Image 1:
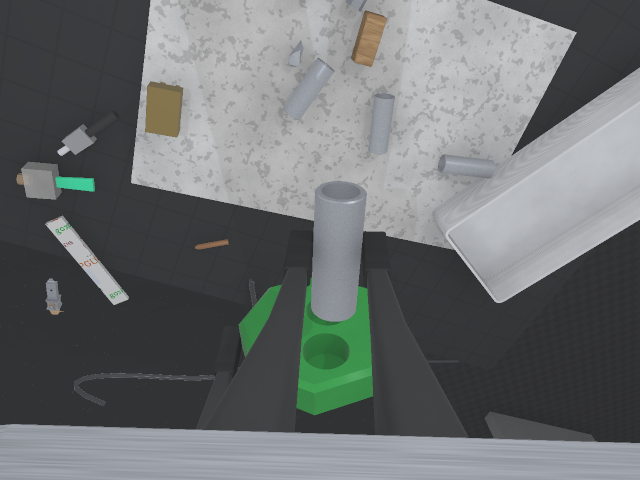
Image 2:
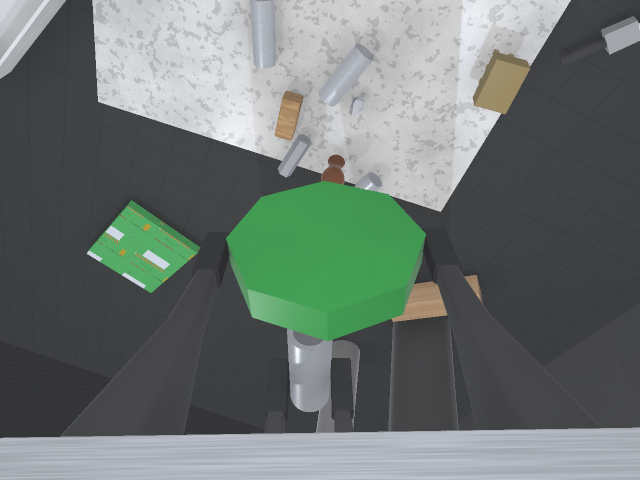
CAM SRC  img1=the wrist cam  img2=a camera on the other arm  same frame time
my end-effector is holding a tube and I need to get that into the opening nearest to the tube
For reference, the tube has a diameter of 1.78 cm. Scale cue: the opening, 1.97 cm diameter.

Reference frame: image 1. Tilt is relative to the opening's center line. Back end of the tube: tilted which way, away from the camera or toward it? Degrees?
Away from the camera, 4°
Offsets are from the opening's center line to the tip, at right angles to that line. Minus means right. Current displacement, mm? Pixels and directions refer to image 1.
-3 mm
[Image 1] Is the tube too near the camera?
No
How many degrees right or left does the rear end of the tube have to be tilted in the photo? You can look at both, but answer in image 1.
2° left.
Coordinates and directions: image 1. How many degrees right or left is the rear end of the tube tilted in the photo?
2° right.
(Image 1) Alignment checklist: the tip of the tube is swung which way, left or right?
left
